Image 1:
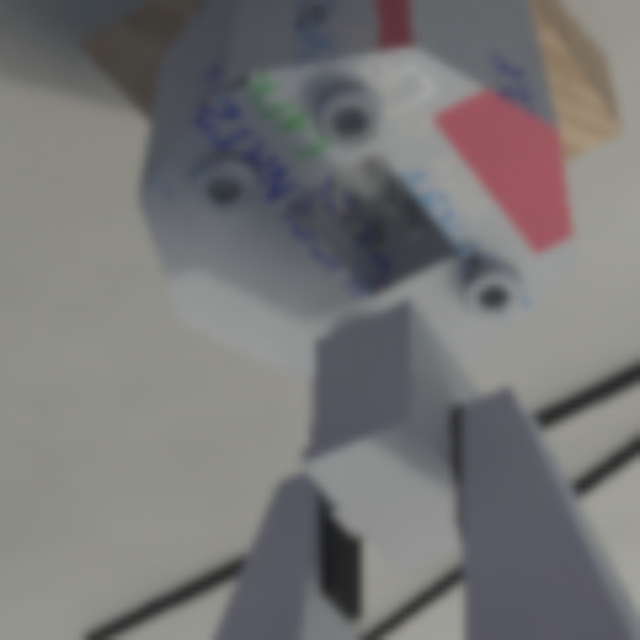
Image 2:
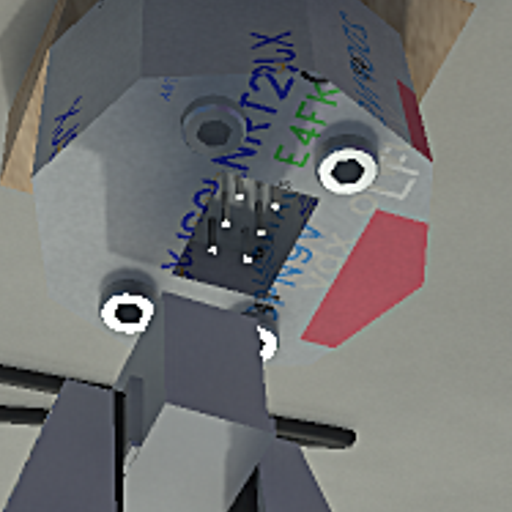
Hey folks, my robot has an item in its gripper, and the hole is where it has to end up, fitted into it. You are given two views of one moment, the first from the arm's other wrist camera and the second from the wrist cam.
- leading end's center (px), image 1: [401, 367]
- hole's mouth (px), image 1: [374, 227]
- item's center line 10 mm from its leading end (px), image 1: [402, 442]
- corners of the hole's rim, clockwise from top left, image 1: [284, 201], [379, 151], [462, 252], [370, 297]
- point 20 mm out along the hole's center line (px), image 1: [380, 372]
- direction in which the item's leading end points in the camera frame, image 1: [0.00, -0.53, 0.85]
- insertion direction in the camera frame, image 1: [-0.03, -0.56, 0.83]
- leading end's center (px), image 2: [183, 353]
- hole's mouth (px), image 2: [244, 237]
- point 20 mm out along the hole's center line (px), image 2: [253, 374]
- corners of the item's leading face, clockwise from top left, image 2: [163, 288], [258, 317], [201, 413], [111, 388]
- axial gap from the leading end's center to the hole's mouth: 10 mm
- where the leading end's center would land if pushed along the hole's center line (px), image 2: [182, 291]
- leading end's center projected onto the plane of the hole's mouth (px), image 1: [397, 301]
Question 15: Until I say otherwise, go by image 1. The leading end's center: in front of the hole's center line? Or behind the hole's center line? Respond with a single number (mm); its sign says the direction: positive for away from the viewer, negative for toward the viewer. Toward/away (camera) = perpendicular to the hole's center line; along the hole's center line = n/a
11
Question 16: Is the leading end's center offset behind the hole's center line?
yes
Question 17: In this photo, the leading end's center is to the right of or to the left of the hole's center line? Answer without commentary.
right
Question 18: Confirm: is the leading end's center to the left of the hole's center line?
no
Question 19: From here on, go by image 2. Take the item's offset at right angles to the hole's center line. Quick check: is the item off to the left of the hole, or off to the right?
It's off to the left.
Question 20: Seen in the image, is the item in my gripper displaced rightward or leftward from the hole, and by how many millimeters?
Leftward, 7 mm
